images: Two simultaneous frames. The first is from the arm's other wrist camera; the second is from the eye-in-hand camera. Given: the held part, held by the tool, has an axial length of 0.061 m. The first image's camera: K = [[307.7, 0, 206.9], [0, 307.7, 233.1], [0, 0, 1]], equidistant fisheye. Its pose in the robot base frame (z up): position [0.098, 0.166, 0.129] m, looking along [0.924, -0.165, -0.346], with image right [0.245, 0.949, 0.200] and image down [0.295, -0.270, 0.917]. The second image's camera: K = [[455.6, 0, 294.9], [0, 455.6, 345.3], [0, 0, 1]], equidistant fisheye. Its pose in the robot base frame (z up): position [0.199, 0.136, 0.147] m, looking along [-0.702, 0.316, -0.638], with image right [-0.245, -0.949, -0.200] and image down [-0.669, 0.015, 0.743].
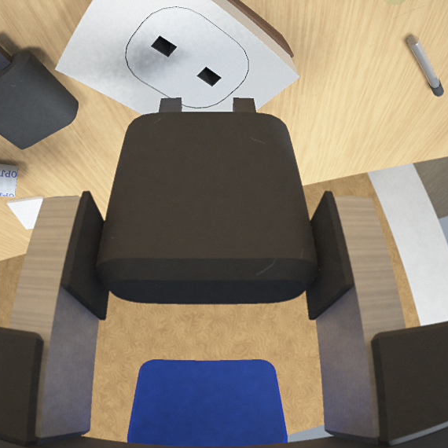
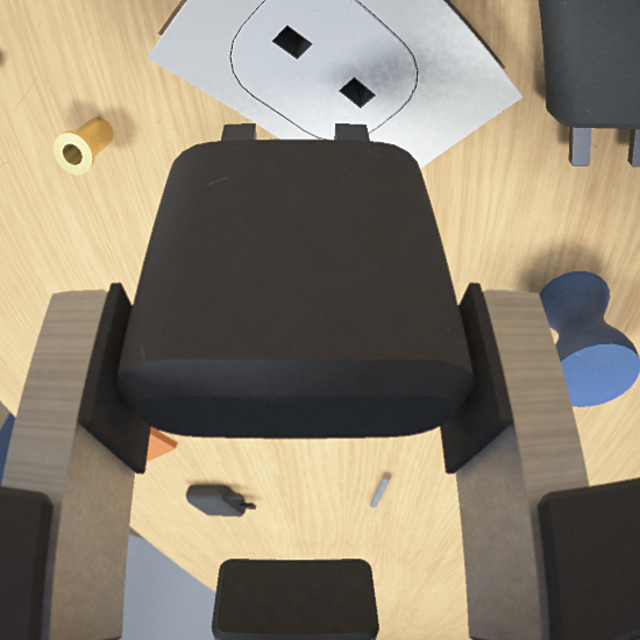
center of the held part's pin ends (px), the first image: (207, 101)
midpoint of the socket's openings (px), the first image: (187, 61)
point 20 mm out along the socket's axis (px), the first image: (184, 88)
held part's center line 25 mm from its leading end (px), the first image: (207, 157)
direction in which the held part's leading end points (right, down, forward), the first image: [0.00, -0.86, 0.51]
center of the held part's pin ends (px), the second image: (295, 129)
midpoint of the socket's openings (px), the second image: (326, 68)
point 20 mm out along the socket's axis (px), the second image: (331, 104)
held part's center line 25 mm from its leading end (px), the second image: (295, 210)
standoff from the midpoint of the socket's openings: 29 mm
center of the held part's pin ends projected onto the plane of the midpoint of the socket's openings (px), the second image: (295, 70)
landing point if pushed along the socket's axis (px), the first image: (207, 59)

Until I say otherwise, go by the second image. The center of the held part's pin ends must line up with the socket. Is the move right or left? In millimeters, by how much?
8 mm right

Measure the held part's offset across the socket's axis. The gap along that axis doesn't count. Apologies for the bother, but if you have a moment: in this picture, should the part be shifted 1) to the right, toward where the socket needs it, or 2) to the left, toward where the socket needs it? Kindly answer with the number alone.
1

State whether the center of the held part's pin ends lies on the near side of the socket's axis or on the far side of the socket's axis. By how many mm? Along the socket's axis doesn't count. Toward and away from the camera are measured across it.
0 mm

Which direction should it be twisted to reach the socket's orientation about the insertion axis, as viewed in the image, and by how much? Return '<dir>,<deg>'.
clockwise,40

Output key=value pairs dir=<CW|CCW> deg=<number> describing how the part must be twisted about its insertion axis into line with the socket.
dir=CW deg=40
